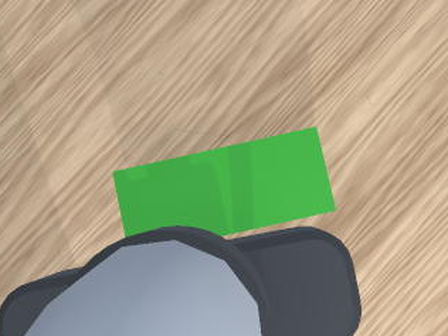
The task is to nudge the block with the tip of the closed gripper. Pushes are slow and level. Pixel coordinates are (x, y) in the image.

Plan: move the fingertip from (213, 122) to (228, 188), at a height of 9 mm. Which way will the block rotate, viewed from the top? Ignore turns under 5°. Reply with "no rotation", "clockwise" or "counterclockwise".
no rotation
